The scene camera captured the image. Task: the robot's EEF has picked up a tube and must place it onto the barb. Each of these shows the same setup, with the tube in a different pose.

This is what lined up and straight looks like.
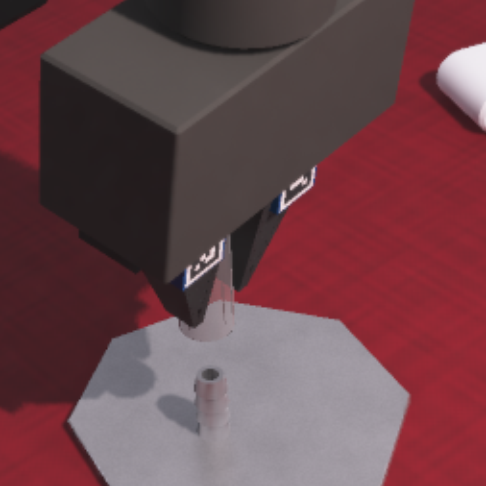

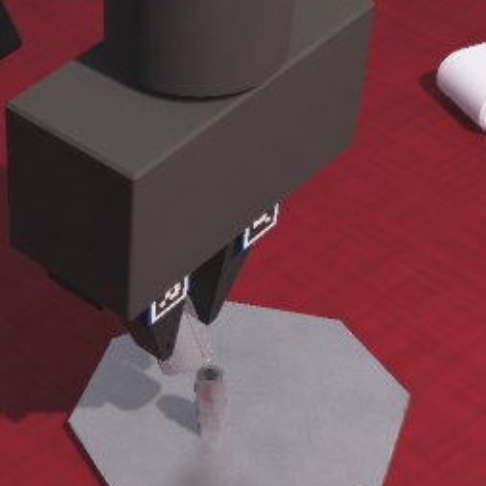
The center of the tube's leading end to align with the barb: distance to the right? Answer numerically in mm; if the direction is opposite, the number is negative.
6.6
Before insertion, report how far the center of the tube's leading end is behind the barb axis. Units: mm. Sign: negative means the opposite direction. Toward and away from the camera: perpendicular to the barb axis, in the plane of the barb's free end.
1.8
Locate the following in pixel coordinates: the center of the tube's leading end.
[187, 362]
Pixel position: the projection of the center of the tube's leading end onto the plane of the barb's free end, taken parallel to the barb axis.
[187, 371]
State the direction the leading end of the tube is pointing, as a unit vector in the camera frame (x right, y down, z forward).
[0.40, 0.89, 0.20]

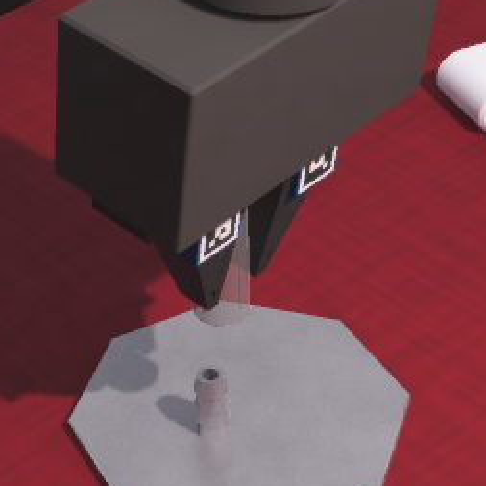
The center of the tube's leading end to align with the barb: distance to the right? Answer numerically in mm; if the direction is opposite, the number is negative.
-4.6
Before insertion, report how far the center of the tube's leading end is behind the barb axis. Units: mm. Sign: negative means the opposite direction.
-1.3
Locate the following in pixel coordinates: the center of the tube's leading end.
[221, 309]
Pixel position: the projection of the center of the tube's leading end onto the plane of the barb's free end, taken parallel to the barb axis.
[225, 376]
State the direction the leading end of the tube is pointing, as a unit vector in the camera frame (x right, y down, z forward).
[0.13, 0.82, 0.56]

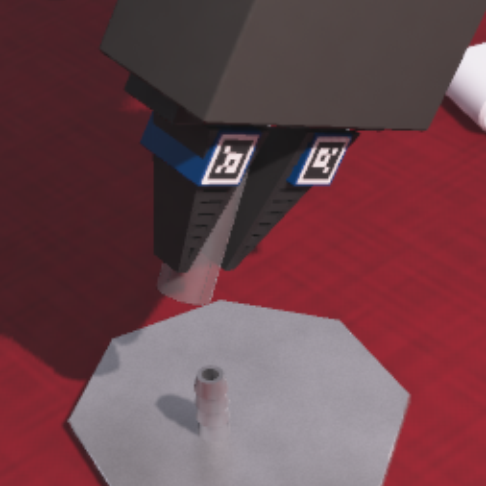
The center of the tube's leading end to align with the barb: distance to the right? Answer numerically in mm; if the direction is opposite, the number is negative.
6.3
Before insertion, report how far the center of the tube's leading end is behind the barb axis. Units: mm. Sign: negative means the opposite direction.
3.2
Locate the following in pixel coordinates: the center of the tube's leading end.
[183, 294]
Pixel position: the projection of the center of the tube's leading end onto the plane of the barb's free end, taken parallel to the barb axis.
[188, 368]
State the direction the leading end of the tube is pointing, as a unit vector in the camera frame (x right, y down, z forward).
[-0.22, 0.93, 0.29]

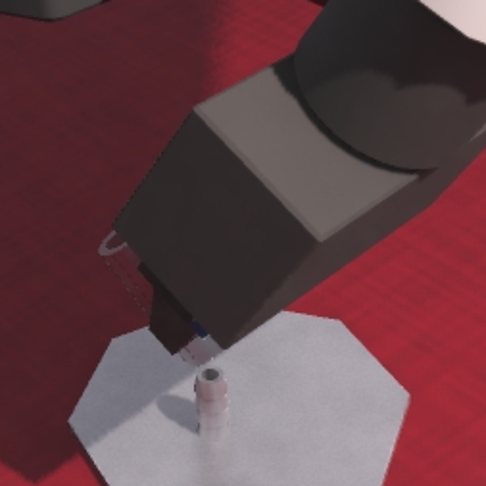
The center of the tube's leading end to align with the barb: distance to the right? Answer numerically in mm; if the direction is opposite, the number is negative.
0.0
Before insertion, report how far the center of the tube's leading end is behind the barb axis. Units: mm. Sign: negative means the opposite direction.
0.0
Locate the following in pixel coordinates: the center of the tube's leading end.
[208, 347]
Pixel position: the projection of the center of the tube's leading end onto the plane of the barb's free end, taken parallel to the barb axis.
[210, 374]
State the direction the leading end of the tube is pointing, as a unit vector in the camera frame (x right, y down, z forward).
[0.61, 0.74, 0.27]

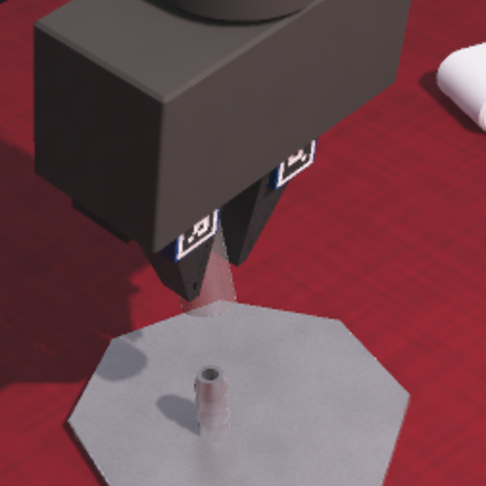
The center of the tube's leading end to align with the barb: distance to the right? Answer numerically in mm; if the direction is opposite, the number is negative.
-1.0
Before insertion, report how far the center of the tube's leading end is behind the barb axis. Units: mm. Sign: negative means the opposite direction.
3.7
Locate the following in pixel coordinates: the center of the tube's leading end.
[208, 303]
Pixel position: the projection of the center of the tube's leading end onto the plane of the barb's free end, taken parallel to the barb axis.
[212, 366]
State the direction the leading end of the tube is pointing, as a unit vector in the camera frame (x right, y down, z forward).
[0.26, 0.89, 0.38]

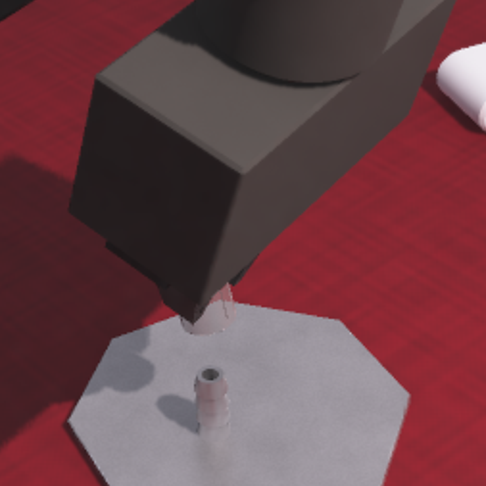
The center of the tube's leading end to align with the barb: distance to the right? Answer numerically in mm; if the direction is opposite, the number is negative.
-0.8
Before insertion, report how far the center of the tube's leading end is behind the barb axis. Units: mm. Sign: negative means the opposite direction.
1.8
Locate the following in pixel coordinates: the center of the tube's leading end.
[209, 319]
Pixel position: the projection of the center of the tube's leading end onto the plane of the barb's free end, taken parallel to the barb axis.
[212, 370]
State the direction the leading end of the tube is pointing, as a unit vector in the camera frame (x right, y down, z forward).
[0.30, 0.83, 0.47]

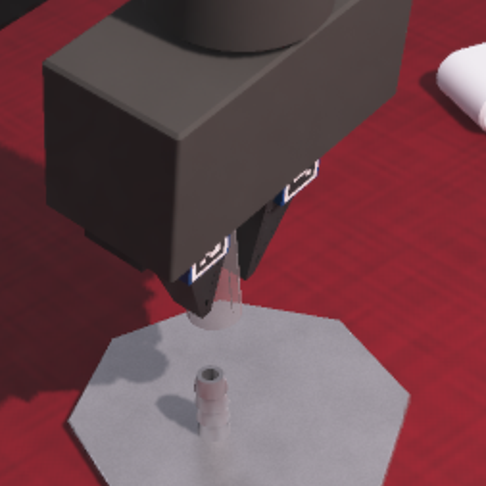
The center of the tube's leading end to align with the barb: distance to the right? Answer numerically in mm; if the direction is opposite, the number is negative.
-2.5
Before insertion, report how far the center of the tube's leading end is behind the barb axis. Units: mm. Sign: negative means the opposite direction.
7.8
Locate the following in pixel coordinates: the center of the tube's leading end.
[214, 312]
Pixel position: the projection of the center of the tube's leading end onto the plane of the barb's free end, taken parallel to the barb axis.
[217, 356]
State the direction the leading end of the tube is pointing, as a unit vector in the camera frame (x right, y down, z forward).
[0.18, 0.78, 0.61]
